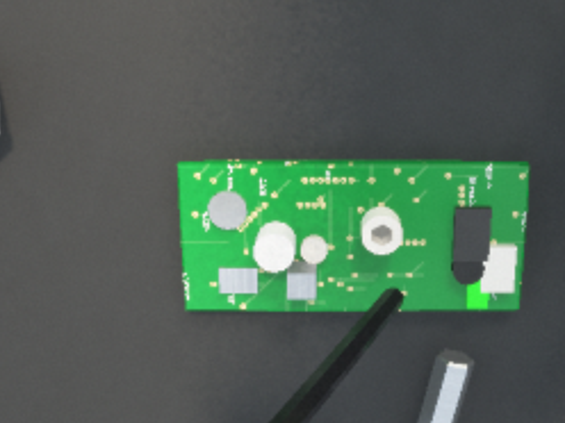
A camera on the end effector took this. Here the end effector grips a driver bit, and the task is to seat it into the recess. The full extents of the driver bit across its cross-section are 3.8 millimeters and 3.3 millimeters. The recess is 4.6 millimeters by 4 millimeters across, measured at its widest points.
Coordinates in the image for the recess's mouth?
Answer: (382, 235)
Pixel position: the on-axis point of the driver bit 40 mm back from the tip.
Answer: (296, 413)
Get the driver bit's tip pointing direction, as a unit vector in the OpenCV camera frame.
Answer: [0.36, -0.29, 0.89]
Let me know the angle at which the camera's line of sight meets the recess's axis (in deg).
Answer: 20°
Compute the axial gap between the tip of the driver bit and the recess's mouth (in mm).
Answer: 26 mm
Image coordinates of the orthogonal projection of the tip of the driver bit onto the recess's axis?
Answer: (390, 288)
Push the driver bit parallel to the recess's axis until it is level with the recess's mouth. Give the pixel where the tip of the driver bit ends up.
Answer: (385, 242)
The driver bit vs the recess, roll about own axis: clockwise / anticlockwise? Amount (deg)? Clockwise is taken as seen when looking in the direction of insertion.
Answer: Can't tell exactly from this view: probably between 39° clockwise and 10° clockwise. I'd look again from closer, or from another side.
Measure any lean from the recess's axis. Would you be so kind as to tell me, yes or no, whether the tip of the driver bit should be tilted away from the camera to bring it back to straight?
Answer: No
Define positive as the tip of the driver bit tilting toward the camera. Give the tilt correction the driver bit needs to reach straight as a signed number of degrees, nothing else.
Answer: 4
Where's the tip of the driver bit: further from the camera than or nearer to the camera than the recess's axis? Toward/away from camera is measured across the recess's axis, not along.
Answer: further
